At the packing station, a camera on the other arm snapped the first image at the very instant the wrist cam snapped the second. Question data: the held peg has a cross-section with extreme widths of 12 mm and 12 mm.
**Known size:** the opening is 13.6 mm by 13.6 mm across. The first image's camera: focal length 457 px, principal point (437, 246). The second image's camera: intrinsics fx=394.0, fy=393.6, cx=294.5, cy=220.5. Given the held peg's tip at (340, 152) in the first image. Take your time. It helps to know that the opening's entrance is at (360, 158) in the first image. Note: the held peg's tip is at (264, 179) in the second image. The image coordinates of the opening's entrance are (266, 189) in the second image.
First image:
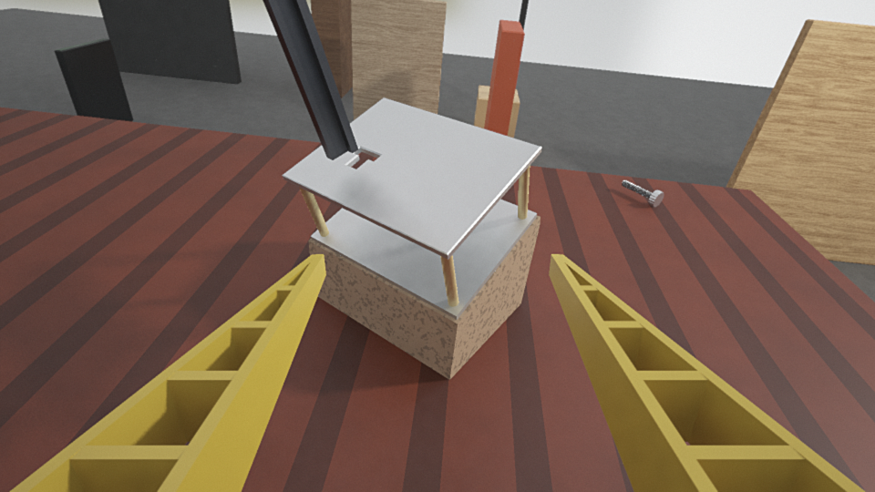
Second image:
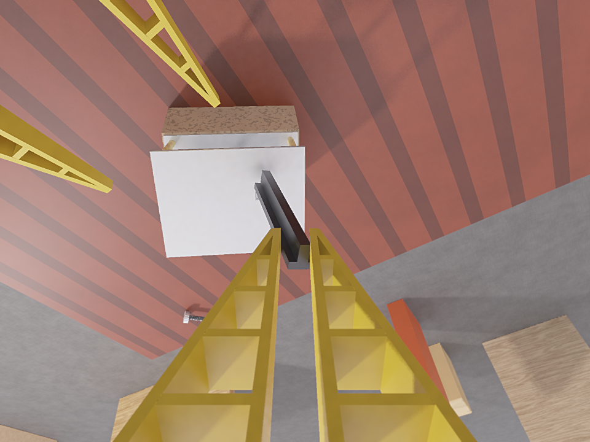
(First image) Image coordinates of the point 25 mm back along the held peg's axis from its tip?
(320, 100)
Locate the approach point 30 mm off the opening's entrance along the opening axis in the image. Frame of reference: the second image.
(268, 206)
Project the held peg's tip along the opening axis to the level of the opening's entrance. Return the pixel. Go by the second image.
(264, 174)
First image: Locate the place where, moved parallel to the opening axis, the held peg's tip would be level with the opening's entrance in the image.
(347, 171)
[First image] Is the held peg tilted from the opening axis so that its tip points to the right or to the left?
Right
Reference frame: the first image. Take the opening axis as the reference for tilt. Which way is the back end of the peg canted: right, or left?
It's canted left.
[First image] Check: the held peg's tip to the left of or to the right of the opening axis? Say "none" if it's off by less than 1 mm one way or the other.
Left
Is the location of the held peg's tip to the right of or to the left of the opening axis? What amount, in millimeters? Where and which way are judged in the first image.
8.1 mm left
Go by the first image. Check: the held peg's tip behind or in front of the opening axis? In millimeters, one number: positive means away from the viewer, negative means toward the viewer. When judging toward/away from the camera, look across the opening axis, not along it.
-7.1
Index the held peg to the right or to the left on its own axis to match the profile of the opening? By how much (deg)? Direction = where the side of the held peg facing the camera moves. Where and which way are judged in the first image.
9.0° right
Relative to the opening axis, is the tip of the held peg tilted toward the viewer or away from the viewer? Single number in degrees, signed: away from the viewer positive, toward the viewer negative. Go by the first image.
-7.8
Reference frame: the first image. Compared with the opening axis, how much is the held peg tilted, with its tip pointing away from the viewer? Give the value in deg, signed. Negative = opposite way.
-7.8
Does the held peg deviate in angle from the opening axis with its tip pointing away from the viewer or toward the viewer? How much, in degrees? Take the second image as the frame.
3.2° toward
